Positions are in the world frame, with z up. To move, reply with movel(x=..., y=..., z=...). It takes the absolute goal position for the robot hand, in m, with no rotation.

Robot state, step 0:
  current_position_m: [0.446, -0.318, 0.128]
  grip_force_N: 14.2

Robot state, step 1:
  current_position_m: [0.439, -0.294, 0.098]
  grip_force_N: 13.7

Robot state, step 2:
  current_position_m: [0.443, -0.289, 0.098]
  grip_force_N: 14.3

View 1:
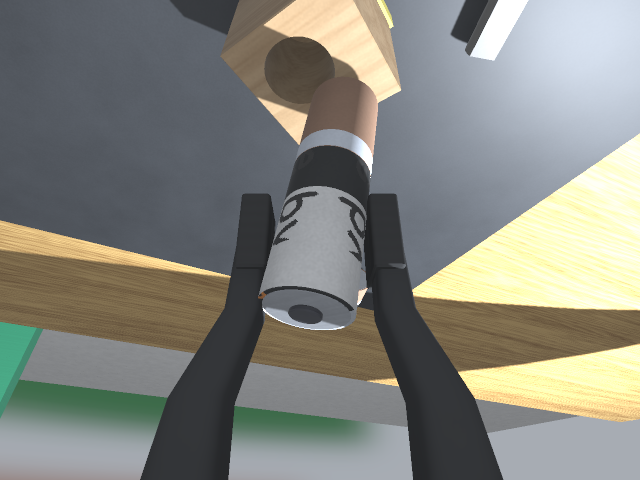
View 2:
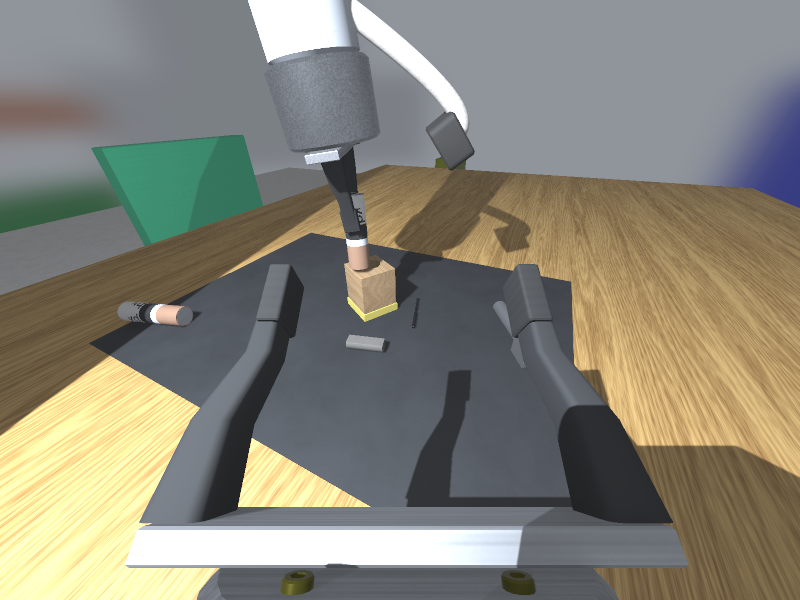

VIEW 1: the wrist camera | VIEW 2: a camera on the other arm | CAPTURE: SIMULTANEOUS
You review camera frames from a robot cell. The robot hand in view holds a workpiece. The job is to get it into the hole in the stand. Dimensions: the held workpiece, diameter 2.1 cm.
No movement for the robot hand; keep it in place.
movel(x=0.443, y=-0.289, z=0.098)
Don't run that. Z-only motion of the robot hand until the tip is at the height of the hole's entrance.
movel(x=0.443, y=-0.289, z=0.094)
